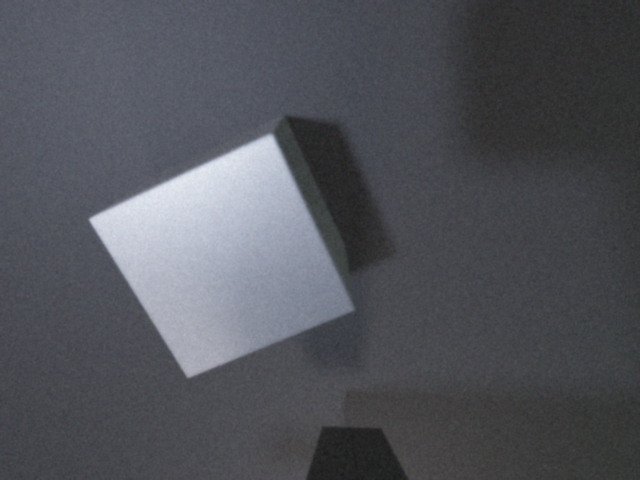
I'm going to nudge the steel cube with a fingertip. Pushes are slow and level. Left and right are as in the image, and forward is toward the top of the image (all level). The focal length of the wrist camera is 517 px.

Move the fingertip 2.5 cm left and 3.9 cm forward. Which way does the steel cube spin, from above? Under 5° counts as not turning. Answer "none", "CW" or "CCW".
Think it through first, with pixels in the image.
The push goes from (349, 453) to (220, 287).
In the image, it goes mostly up.
The center of mass is at (240, 235). Projected to the push's height, it's at (241, 231).
The push's line passes left of the center of mass.
Pushing up, left of the center of mass, turns it clockwise.
Answer: CW
